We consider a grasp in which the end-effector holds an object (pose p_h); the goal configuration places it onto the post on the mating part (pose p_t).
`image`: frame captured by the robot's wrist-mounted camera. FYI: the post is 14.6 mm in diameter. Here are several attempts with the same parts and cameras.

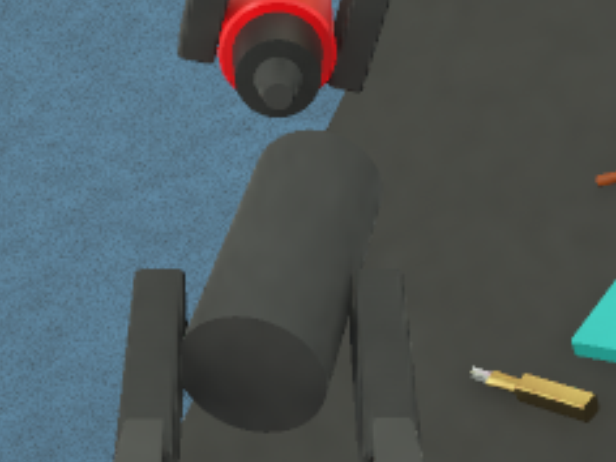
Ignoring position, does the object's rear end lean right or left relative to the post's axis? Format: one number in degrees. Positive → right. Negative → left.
-13.6
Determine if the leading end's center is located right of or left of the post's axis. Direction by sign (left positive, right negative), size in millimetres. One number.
-5.3
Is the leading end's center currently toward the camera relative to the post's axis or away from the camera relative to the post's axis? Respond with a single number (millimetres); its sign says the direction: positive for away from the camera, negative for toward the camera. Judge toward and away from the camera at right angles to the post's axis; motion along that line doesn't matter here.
2.7
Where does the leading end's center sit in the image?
x=318, y=183
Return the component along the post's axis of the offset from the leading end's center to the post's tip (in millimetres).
22.5 mm

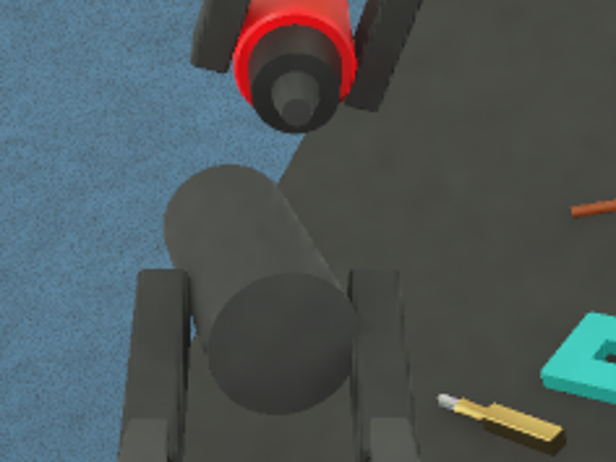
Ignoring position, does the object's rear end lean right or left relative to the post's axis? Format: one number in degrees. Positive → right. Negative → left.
11.4
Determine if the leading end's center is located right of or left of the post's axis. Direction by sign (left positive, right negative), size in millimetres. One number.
9.9
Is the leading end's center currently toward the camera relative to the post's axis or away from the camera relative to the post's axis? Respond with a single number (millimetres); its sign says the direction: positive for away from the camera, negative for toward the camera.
10.6
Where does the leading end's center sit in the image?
x=226, y=224
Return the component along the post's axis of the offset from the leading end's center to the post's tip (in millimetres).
13.8 mm

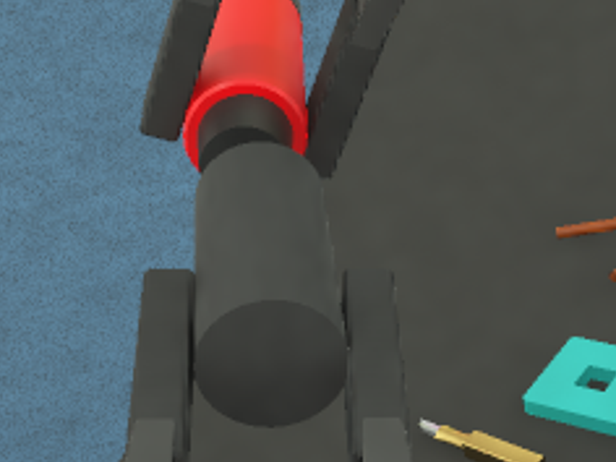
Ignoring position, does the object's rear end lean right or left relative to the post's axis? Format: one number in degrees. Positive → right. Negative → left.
2.3
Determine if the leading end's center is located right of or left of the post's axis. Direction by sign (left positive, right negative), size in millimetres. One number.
-2.2
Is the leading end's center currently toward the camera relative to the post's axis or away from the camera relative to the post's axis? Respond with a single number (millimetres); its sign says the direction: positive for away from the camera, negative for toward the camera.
-1.4
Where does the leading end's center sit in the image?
x=259, y=198
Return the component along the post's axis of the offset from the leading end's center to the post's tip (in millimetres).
5.4 mm

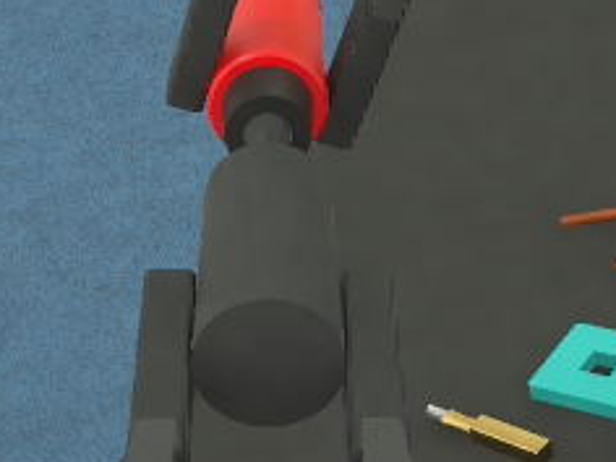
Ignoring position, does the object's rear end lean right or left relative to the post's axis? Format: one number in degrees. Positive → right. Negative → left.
0.0
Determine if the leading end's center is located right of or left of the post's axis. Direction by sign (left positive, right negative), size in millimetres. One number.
0.0
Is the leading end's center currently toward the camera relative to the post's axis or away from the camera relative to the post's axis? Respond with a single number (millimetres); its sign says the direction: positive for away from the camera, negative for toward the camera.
0.0
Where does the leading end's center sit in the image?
x=268, y=198
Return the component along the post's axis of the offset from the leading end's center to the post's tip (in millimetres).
13.3 mm
